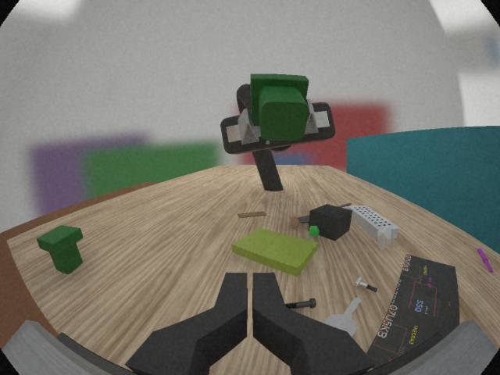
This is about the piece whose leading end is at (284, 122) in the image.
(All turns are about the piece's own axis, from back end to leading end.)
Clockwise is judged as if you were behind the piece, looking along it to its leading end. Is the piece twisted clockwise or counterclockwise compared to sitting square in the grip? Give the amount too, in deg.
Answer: counterclockwise, 12 deg

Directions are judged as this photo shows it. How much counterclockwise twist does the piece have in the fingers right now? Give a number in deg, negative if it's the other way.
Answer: -12
